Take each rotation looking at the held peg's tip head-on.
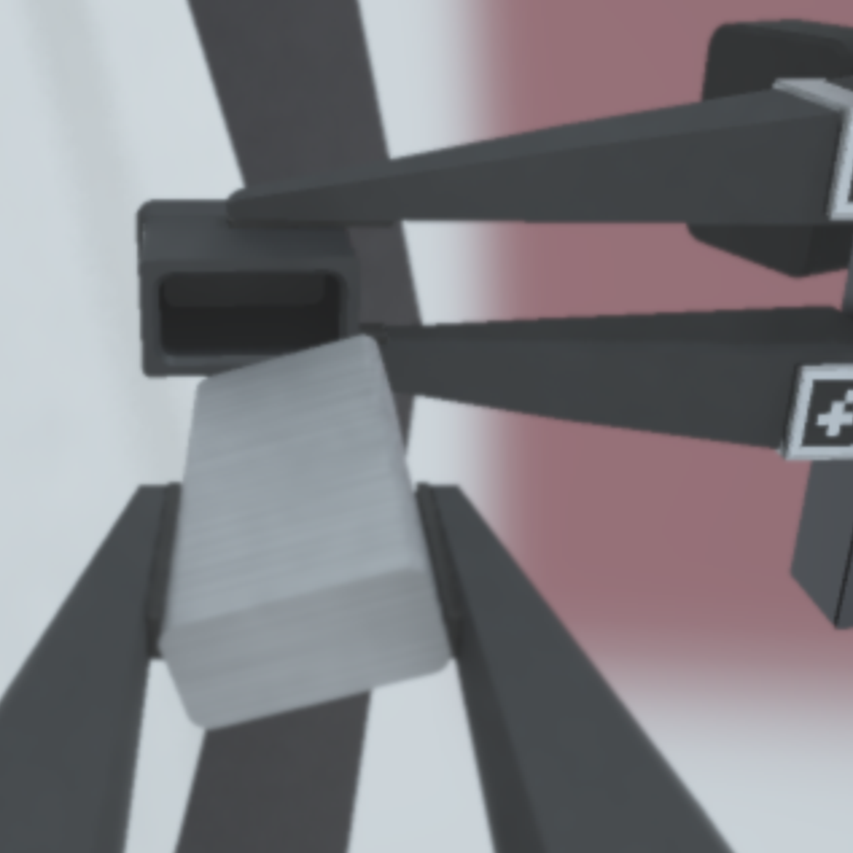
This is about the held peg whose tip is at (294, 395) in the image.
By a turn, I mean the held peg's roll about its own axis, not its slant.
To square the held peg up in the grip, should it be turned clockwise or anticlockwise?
anticlockwise
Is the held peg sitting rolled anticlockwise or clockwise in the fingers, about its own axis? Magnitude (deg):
17° clockwise
